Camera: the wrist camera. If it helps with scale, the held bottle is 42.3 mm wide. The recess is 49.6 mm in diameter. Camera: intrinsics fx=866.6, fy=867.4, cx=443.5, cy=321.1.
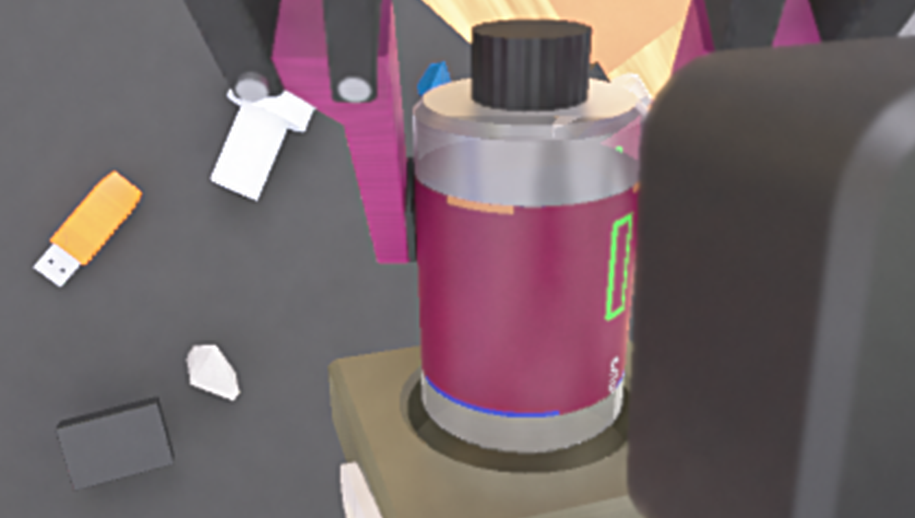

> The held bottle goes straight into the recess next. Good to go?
Yes. It's lined up and straight, so guide it straight in.
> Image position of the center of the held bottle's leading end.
[520, 399]
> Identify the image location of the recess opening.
[521, 398]
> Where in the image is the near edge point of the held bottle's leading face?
[519, 453]
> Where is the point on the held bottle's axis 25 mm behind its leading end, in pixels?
[523, 295]
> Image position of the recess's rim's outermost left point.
[407, 393]
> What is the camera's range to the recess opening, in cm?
18.9 cm
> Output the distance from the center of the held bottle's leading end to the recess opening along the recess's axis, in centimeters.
0.02
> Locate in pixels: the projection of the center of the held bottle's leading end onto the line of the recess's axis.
[521, 397]
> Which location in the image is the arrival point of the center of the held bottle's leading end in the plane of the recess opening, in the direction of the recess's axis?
[520, 400]
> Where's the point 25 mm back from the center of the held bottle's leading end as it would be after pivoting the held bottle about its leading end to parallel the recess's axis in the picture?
[523, 295]
